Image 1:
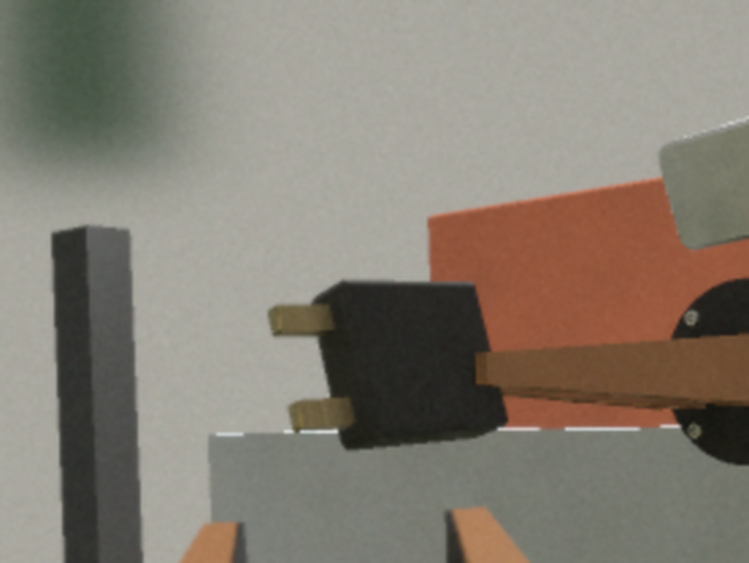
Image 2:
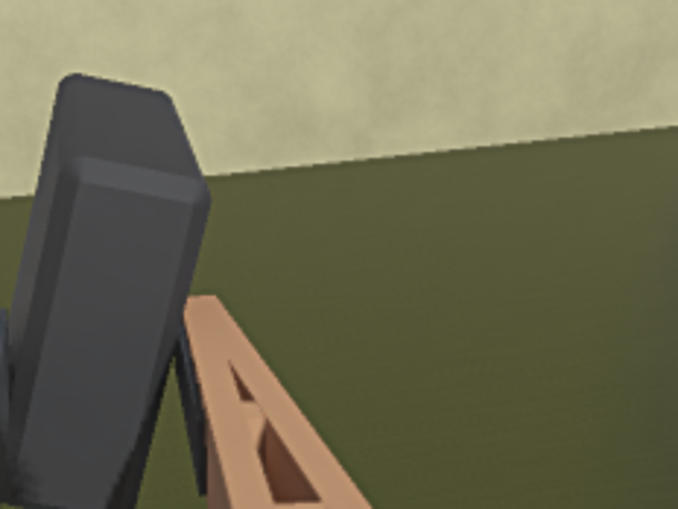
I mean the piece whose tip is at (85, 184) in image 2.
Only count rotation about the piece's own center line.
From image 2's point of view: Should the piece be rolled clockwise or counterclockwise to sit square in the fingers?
counterclockwise

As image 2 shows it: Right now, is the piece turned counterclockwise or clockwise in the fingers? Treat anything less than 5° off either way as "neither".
clockwise

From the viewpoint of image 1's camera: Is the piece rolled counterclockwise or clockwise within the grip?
counterclockwise

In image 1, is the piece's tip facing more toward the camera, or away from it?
toward
